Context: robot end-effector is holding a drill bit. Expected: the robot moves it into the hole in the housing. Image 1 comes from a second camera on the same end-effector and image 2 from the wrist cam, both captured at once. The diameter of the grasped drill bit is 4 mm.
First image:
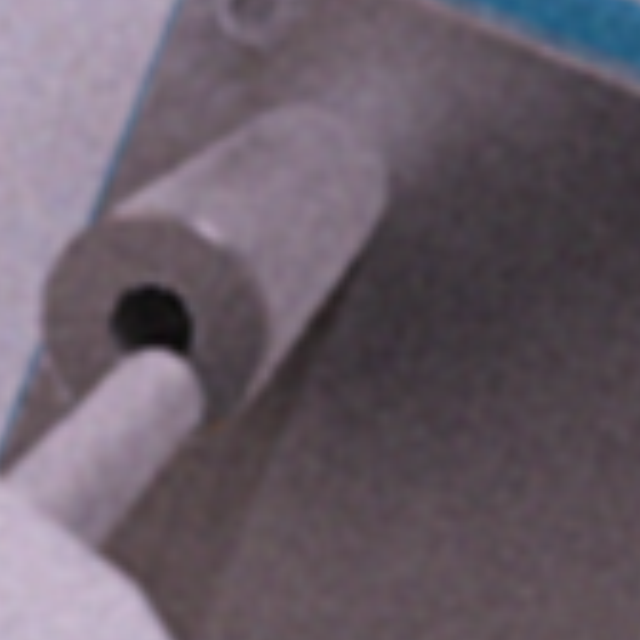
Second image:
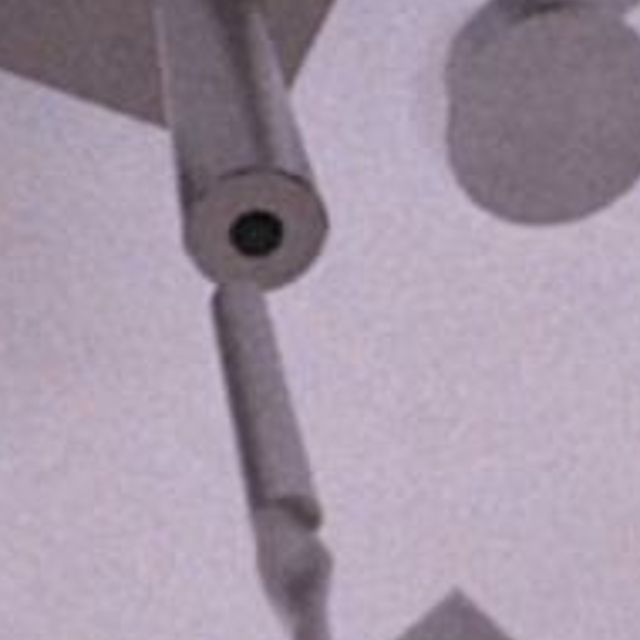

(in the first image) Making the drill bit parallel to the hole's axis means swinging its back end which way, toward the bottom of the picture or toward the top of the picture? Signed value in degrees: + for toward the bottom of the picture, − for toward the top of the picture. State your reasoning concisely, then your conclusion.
Leading end at [158, 394]
10 mm back along its center line: [100, 458]
If it were straight, that would be at [105, 454]
The difference has a component of 5.0 px toward the bottom of the picture
At about 25.66 px/mm, that's 5.0 / 25.66 = 0.2 mm
Its back end leans asin(0.2 / 10) = 1° that way, so its leading end points toward the top of the picture
So: -1
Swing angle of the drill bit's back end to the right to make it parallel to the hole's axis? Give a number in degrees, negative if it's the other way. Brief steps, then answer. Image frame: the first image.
Leading end at [158, 394]
10 mm back along its center line: [100, 458]
If it were straight, that would be at [105, 454]
The difference has a component of 4.6 px to the left
At about 24.94 px/mm, that's 4.6 / 24.94 = 0.2 mm
Its back end leans asin(0.2 / 10) = 1° that way, so its leading end points to the right
So: 1
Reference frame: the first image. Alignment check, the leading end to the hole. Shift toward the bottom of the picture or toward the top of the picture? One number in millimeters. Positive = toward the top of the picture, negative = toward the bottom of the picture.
0.6
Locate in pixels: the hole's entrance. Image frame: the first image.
[151, 328]
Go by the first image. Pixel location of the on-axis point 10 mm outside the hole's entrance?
[103, 373]
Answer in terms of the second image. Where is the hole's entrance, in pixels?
[257, 234]
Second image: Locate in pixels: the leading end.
[236, 301]
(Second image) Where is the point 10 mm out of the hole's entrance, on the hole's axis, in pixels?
[272, 301]
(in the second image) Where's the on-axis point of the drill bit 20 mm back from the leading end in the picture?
[277, 480]
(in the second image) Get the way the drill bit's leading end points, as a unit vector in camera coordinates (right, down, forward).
[-0.27, -0.43, 0.86]
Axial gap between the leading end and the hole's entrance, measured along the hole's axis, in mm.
10.8 mm
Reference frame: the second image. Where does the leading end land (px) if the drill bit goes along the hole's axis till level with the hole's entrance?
[223, 228]
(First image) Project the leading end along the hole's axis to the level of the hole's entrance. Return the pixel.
[204, 343]
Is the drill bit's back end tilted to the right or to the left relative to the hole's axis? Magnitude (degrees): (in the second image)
Right, 1 degree
